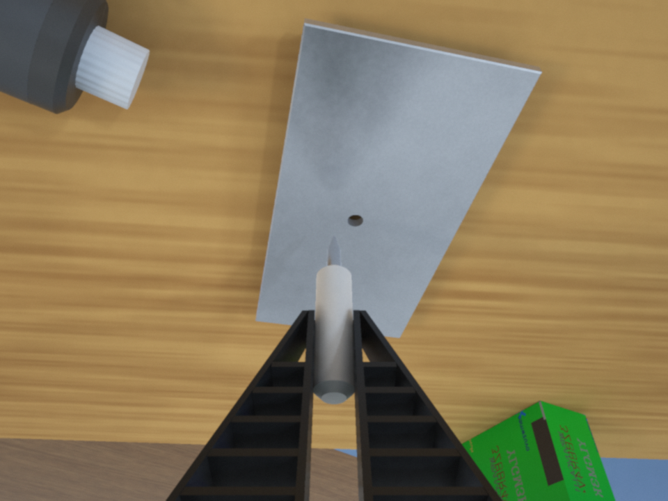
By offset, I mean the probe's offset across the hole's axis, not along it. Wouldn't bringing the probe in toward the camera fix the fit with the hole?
No
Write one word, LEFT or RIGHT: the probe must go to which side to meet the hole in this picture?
RIGHT
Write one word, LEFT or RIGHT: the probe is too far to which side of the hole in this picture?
LEFT
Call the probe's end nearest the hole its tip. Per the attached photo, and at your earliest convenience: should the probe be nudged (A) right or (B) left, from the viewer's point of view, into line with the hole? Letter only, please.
A
